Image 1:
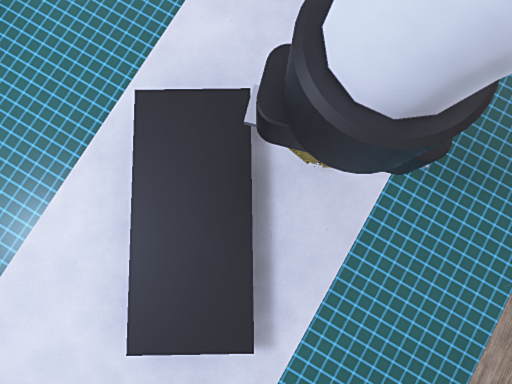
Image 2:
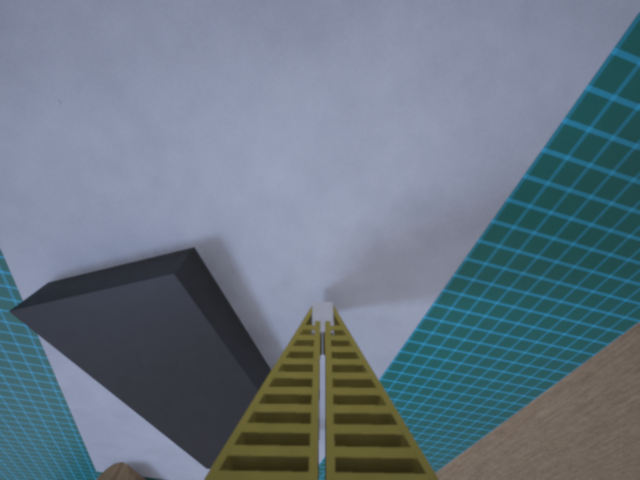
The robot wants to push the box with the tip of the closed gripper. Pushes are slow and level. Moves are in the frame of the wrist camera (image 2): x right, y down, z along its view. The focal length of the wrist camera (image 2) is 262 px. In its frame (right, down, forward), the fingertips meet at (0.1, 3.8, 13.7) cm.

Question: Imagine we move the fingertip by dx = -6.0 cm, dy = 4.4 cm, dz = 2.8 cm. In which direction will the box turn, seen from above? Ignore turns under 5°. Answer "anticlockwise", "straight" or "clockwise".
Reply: straight
